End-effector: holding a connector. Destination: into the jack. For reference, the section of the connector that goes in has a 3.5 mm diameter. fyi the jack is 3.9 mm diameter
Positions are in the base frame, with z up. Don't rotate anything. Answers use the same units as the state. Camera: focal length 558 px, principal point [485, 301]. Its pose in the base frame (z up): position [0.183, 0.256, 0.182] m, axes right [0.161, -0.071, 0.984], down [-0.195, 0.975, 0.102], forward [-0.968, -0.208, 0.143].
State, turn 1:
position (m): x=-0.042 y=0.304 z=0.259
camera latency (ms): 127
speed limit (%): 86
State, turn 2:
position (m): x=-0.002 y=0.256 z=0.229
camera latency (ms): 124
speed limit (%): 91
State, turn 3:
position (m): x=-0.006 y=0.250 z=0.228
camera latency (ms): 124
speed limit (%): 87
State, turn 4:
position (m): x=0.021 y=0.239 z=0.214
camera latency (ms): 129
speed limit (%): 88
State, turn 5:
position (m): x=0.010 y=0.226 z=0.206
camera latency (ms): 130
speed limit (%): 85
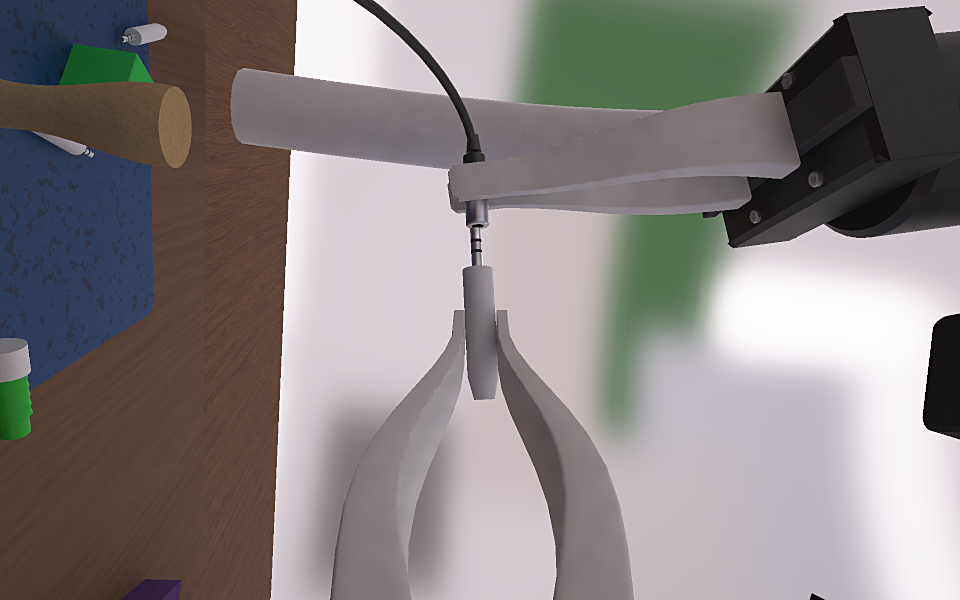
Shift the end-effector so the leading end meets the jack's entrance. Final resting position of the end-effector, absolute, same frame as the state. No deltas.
x=0.011 y=0.226 z=0.207
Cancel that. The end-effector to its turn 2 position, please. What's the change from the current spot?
x=-0.012 y=0.030 z=0.023
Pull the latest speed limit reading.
85%
